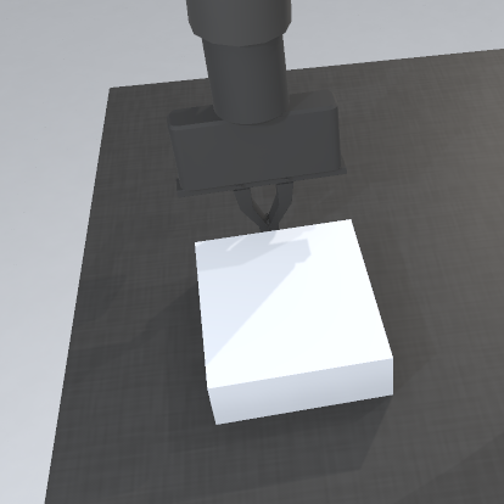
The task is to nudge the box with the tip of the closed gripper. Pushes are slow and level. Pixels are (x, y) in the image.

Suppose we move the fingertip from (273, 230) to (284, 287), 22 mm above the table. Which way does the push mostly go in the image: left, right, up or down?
down

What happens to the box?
It slides along with almost no turn.
